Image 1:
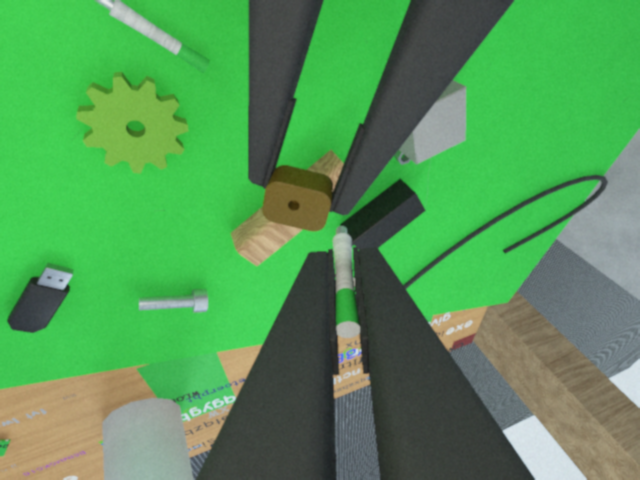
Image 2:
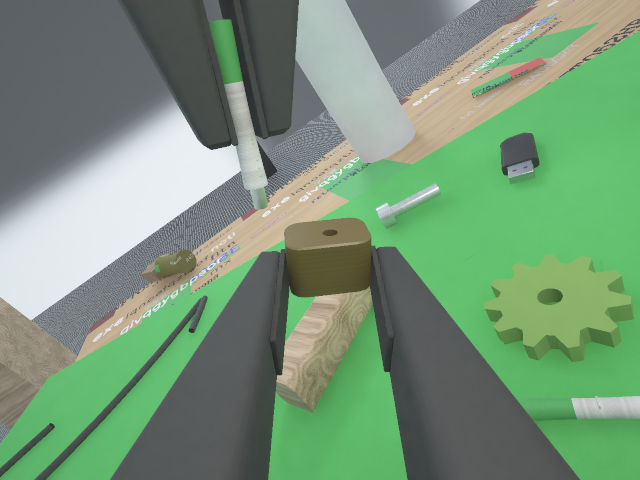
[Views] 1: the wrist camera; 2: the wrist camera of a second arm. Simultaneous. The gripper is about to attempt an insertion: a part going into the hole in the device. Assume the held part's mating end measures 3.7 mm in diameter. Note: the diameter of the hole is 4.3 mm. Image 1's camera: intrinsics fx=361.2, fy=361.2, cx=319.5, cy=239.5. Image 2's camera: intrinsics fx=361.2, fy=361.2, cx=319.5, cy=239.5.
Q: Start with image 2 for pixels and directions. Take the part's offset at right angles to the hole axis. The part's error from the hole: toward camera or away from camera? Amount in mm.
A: Toward camera, 1.0 mm.
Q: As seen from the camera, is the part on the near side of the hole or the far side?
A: near
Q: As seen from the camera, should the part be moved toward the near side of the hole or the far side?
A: far
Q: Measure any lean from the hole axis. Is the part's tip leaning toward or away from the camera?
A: It's leaning toward the camera.
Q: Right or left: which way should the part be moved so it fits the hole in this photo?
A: right
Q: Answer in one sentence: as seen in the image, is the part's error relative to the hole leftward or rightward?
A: Its error is leftward.
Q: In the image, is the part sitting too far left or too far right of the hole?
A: Left
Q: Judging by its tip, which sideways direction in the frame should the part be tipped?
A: Left
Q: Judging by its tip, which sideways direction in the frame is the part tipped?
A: Right
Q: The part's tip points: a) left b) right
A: b
